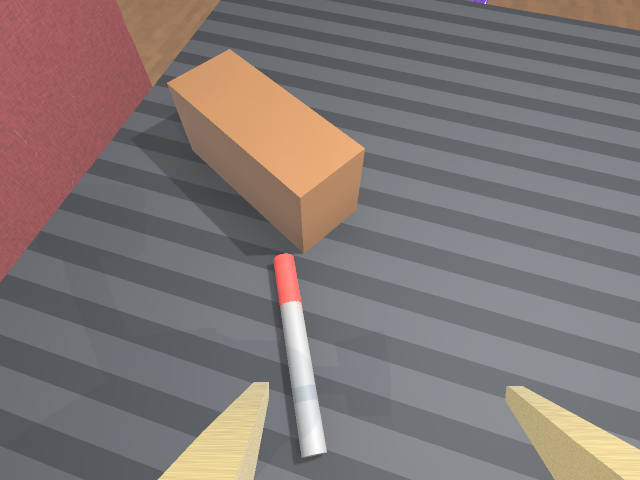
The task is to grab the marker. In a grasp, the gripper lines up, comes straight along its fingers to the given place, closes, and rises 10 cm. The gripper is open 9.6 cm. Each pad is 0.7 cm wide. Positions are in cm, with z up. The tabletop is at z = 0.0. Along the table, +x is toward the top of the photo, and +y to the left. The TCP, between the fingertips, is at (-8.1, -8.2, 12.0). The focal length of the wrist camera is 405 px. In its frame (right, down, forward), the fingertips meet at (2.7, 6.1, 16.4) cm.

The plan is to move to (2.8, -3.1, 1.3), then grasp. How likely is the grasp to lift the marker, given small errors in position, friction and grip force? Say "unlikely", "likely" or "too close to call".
too close to call
